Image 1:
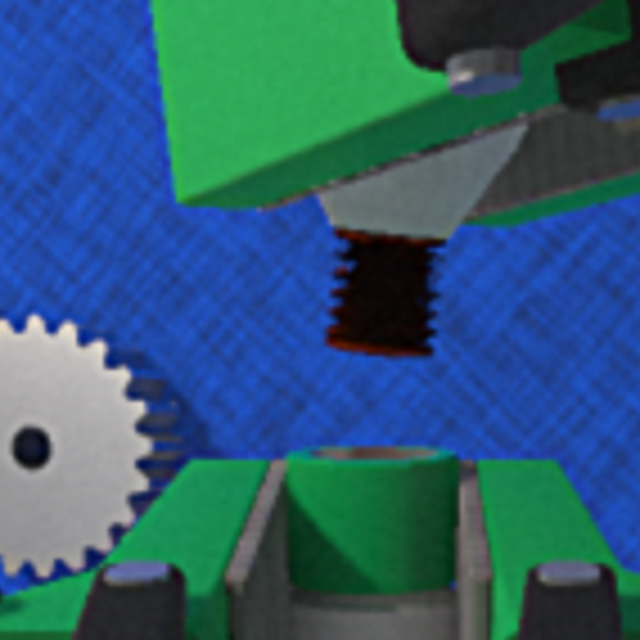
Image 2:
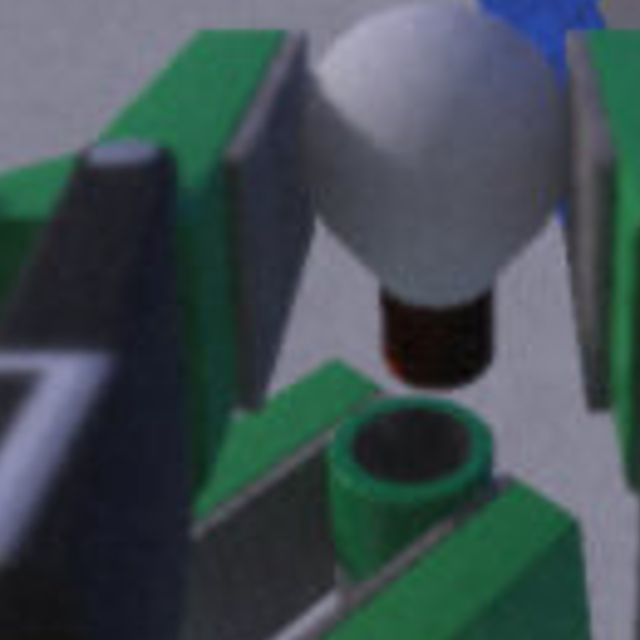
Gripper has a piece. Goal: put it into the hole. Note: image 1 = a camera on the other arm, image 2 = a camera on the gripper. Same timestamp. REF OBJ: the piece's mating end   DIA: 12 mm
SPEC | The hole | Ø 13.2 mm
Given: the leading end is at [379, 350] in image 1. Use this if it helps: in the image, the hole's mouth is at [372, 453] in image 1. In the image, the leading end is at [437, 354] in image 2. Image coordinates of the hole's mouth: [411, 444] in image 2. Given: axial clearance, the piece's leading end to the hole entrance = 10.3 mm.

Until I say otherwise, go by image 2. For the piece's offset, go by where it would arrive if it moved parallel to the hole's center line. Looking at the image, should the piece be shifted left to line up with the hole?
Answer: Yes
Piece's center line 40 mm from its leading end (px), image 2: [434, 24]
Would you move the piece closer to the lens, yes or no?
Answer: Yes
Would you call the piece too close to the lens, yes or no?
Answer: No
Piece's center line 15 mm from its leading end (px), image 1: [393, 201]
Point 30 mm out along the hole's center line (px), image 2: [404, 199]
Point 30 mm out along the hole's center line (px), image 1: [370, 148]
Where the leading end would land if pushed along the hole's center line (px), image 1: [379, 449]
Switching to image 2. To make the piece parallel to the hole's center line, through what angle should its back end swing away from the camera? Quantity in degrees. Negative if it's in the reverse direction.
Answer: 8
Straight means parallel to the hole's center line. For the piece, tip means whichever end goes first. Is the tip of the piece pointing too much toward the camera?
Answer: No
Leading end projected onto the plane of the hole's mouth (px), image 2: [439, 433]
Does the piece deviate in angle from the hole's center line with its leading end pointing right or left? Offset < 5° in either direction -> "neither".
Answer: neither
